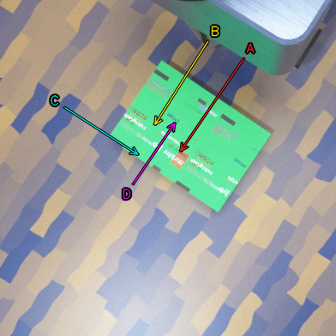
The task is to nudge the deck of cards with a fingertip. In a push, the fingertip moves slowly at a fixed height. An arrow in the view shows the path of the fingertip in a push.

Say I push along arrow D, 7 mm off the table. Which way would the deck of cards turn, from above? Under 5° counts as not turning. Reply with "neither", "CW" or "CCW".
CW
